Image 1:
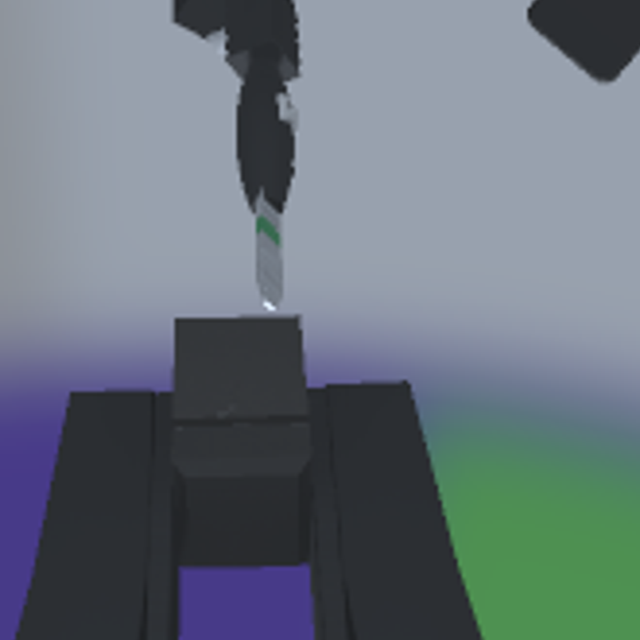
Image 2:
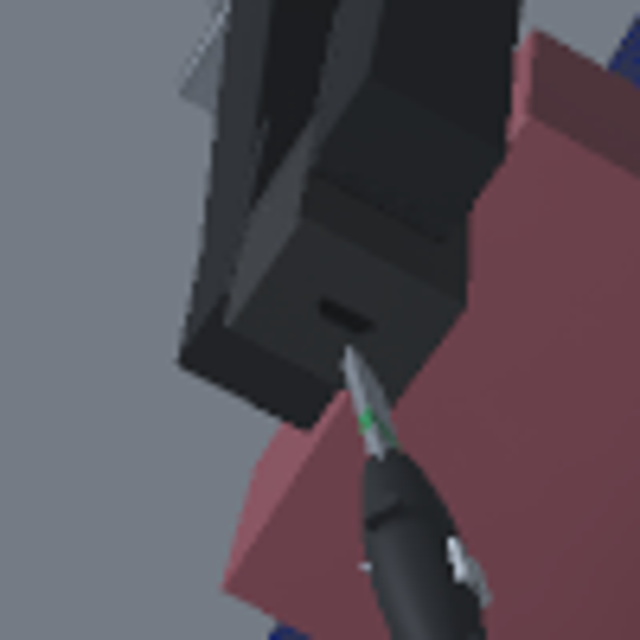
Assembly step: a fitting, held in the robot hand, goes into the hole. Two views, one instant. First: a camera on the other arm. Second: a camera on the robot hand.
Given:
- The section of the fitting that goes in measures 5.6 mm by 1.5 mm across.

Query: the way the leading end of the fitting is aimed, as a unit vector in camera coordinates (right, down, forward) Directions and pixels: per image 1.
[-0.01, 0.76, -0.65]

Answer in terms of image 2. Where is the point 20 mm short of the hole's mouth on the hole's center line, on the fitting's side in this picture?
(328, 435)

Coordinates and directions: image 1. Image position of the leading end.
(268, 305)

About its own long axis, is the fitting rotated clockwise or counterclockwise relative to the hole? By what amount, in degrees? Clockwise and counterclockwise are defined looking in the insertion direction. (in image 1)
28.8° clockwise

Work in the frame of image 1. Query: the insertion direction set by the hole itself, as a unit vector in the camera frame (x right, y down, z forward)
[0.00, 0.55, -0.84]

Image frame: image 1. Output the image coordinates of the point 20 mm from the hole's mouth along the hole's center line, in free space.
(236, 267)

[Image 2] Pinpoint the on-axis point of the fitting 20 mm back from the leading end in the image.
(400, 504)

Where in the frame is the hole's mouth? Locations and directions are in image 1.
(239, 371)

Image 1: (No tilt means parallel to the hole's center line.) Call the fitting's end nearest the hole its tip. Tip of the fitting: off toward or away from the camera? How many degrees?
Away, 16.5°

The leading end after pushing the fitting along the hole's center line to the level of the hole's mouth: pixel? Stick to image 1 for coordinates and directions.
(272, 372)

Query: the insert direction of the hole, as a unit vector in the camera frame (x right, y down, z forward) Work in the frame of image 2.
[0.03, -0.52, 0.85]

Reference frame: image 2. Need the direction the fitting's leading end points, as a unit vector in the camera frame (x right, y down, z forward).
[-0.23, -0.61, 0.76]

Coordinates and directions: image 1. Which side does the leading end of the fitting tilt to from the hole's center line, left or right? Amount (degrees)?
1.5° left

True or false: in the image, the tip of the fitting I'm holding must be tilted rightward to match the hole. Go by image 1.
True

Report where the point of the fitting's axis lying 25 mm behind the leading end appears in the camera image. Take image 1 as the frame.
(265, 154)

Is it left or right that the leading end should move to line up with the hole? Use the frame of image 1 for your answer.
left

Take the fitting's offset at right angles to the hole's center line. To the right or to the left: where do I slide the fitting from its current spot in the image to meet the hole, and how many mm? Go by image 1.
To the left, 4.1 mm

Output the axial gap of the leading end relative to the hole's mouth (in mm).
12.4

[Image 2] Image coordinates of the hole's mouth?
(344, 318)

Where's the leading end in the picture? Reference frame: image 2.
(354, 355)

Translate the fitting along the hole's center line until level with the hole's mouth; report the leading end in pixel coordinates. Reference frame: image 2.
(363, 286)
